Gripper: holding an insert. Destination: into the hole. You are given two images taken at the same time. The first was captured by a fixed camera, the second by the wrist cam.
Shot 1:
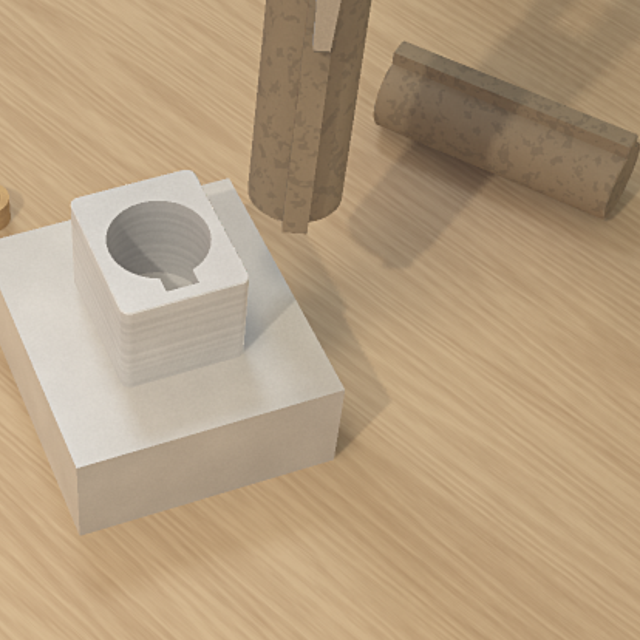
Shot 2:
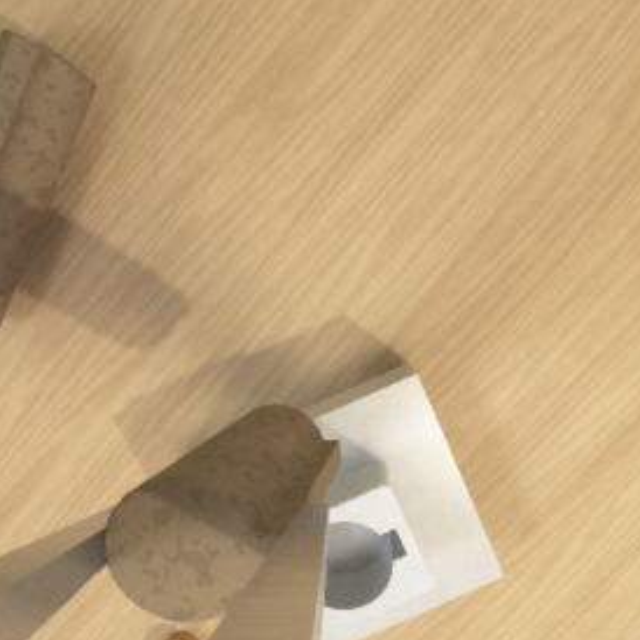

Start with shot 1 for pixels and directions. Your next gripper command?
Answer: Tilt the insert's back end 6° nearer to the camera, pivoting on its leading end. Roll it 24° anticlockwise, as seen from its back end. Shift the insert 4.01 cm to the left and 1.95 cm nearer to the camera. Then slide it straight in.
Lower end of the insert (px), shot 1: (294, 193)
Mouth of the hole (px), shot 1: (158, 239)
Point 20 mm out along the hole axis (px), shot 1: (159, 190)
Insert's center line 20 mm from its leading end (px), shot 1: (301, 139)
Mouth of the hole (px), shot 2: (345, 566)
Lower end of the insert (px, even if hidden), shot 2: (278, 450)
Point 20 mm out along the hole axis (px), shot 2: (344, 591)
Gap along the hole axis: 0.24 cm
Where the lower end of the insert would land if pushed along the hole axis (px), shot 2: (279, 448)
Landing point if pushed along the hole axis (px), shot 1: (294, 199)
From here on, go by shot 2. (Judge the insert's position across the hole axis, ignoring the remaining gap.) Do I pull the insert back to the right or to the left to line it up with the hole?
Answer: right
